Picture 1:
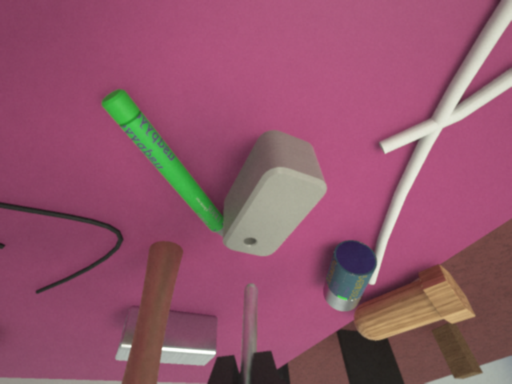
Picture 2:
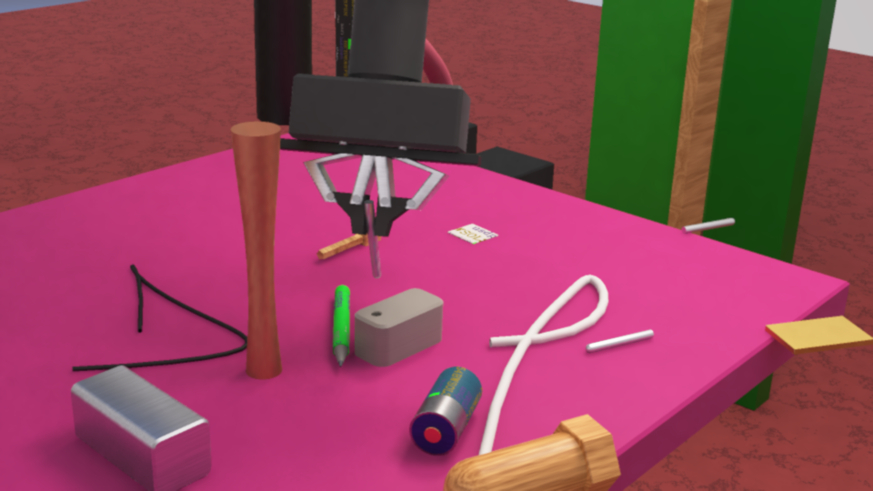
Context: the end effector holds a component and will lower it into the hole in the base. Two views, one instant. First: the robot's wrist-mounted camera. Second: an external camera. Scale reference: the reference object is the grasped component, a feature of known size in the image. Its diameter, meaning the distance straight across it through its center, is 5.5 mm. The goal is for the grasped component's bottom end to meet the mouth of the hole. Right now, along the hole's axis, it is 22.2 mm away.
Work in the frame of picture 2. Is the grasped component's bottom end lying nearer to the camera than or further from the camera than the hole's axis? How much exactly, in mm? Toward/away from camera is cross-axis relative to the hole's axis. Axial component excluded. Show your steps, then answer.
Picture 2: leading end at (377, 277), hole at (376, 313)
Picture 1: leading end at (251, 283), hole at (249, 242)
Let g be the gap along the axis, d the offset away from picture 2's camera, and s the offset to the right in picture 2
s ≈ 0.5 mm
In picture 2 it looks 20.9 mm out along the axis: 0.89 g + 0.45 d = 20.9
In picture 1 it looks 16.8 mm out along the axis: 0.81 g - 0.55 d - 0.2 s = 16.8
Solving: g = 22.4 mm, d = 2.2 mm
Answer: 2.2 mm further

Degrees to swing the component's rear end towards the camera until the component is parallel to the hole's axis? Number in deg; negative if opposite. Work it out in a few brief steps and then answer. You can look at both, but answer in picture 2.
If it were straight, the component would be seen about 65° from end-on
It's seen about 62° from end-on
Its rear end leans 65 - 62 = 3° nearer to the camera, so its leading end points further from the camera
Answer: -3
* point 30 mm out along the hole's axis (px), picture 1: (253, 304)
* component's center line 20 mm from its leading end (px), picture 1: (249, 337)
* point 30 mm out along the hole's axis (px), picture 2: (376, 267)
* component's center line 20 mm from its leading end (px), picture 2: (373, 247)
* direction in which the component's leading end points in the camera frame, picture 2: [0.07, 0.89, 0.45]
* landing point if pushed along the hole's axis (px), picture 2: (376, 311)
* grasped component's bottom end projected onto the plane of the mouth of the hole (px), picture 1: (249, 239)
